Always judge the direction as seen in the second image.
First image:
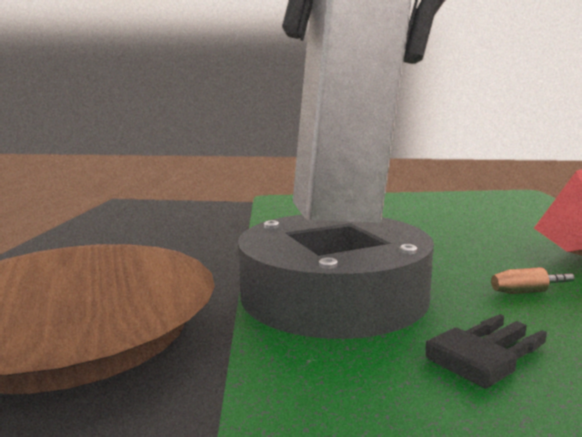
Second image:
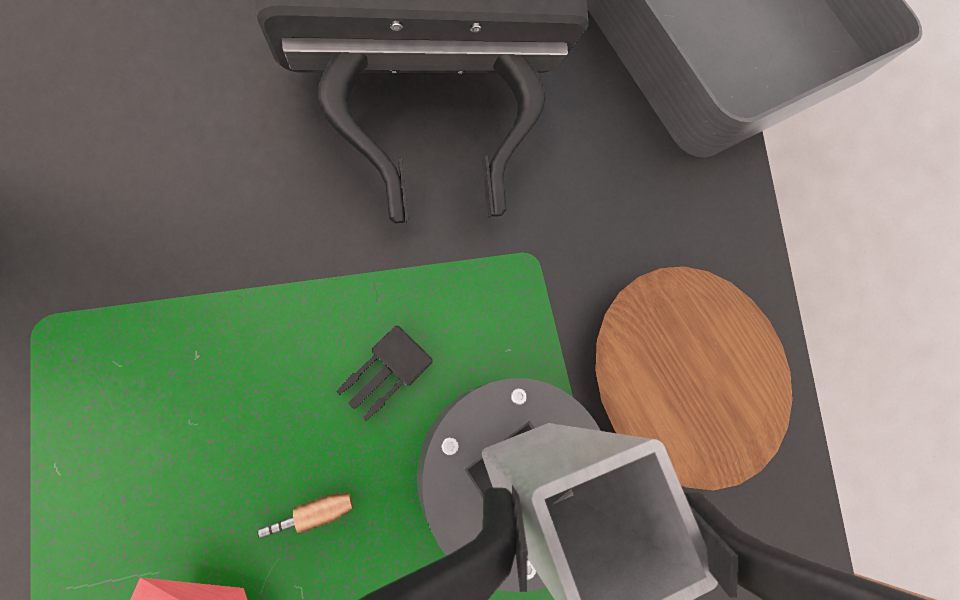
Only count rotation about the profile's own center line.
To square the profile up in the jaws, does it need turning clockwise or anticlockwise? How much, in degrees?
21° clockwise
